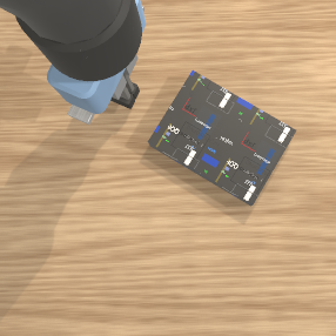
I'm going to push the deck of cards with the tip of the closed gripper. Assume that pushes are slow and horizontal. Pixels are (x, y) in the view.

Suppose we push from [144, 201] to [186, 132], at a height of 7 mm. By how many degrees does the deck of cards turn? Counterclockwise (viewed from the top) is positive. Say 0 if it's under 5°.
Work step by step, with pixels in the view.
In the view, it goes mostly up.
The center of mass is at [221, 138].
The push's line passes left of the center of mass.
Pushing up, left of the center of mass, turns it clockwise.
Answer: -24
